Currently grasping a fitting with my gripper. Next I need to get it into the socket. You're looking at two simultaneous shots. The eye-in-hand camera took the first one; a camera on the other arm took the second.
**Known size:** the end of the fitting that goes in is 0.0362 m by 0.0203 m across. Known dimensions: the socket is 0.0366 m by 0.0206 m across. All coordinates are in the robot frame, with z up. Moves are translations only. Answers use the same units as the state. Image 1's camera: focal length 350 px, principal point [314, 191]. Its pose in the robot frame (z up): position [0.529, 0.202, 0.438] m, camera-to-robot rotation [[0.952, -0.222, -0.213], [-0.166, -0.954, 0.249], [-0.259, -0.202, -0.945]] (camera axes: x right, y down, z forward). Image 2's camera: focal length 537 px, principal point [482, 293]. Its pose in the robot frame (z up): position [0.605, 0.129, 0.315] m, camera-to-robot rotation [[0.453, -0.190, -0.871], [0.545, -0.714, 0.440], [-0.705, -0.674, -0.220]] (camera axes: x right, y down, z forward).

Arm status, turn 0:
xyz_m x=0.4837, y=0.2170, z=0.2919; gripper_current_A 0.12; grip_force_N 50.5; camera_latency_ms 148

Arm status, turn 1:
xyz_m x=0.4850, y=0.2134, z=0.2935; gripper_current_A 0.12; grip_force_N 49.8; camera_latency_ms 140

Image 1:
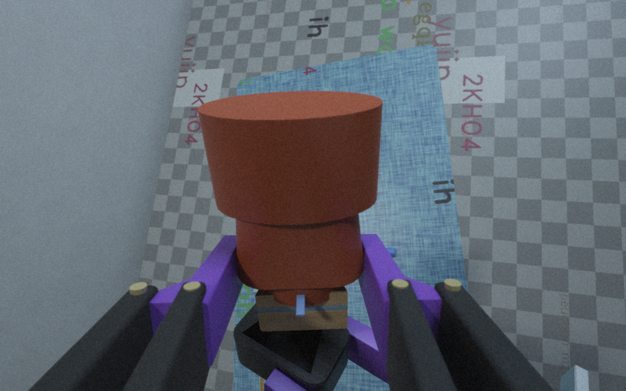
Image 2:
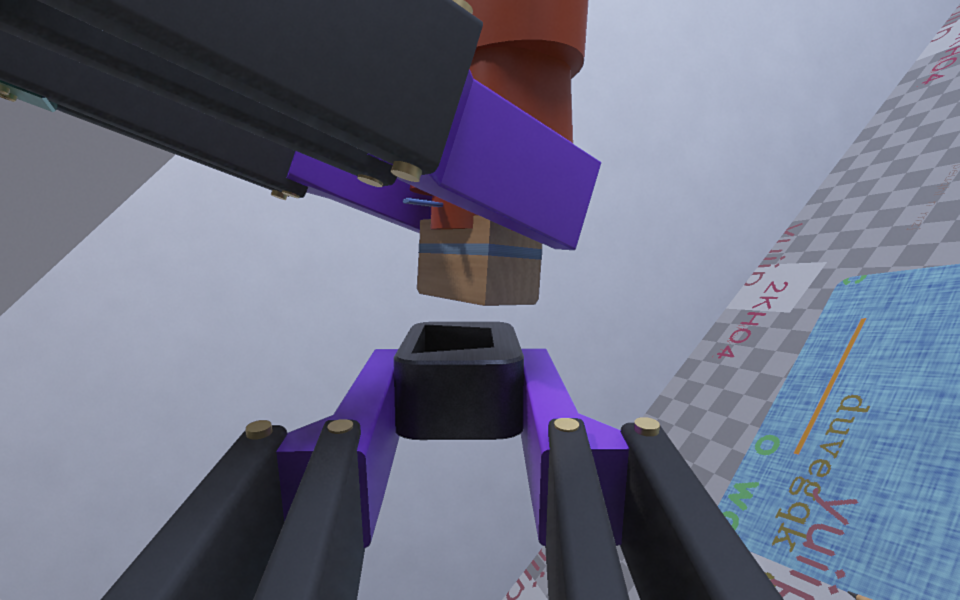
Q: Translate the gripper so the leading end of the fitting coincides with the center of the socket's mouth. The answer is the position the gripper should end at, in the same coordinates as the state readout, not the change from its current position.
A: x=0.4747, y=0.2049, z=0.2900

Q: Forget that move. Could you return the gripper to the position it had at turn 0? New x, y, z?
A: x=0.4837, y=0.2170, z=0.2919
